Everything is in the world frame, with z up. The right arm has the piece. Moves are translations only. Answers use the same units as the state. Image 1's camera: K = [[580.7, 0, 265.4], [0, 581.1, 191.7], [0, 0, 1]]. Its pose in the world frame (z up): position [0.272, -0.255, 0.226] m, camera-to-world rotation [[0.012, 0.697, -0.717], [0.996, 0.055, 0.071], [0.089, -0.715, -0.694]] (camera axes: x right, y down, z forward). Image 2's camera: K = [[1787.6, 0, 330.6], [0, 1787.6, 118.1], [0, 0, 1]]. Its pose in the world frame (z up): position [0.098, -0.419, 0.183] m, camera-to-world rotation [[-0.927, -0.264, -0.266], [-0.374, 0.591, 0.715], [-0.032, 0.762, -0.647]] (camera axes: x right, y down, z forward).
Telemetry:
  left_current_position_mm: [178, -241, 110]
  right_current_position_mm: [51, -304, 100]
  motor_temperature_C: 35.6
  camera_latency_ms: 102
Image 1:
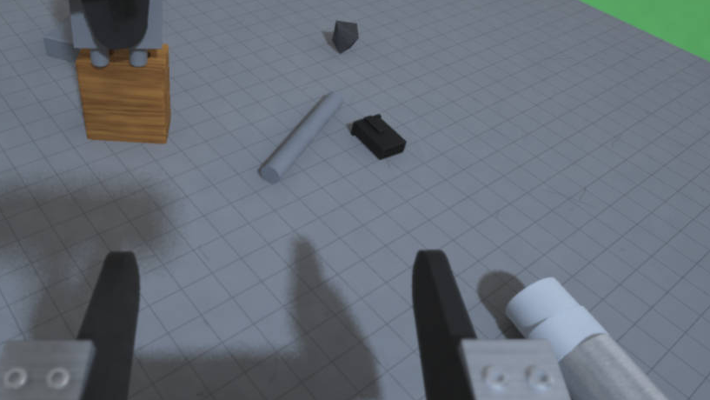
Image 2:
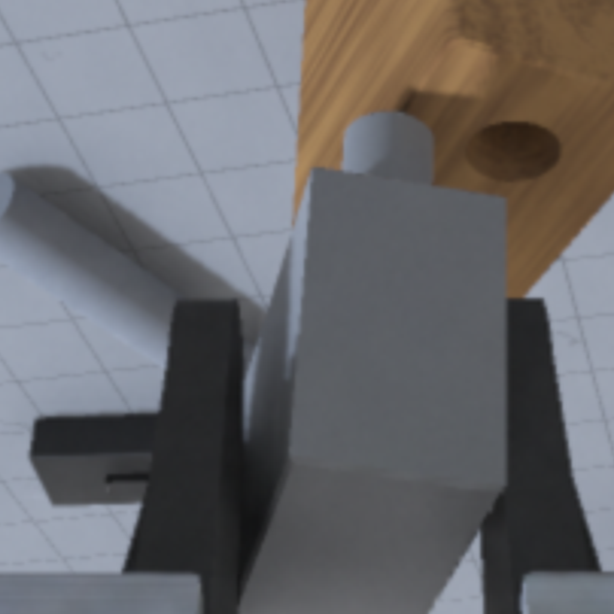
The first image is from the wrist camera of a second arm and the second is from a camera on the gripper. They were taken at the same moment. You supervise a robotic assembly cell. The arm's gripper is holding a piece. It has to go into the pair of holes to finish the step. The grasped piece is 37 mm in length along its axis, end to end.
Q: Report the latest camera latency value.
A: 102 ms
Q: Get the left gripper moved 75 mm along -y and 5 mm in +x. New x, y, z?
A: [183, -316, 110]
